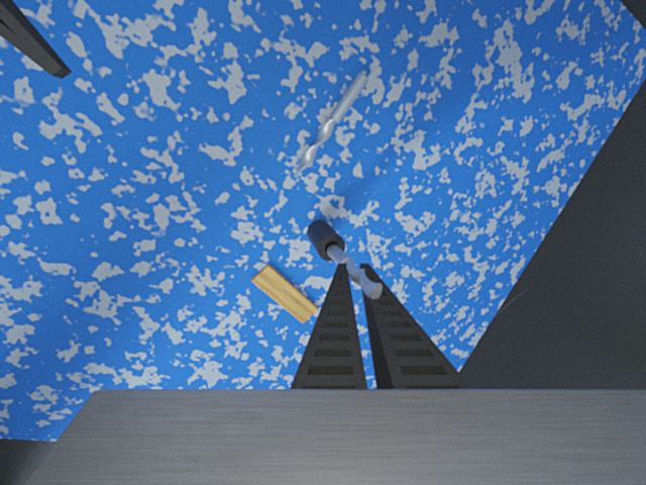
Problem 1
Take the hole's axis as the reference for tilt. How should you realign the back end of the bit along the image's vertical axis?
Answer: Tilt it down
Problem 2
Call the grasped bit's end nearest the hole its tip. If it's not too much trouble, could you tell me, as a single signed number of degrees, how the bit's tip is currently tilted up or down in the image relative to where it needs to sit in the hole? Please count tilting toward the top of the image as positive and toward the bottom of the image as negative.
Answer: -7°
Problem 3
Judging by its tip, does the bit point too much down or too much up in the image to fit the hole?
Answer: down
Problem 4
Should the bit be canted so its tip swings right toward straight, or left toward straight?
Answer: Left
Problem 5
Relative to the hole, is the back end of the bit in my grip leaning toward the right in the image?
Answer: No
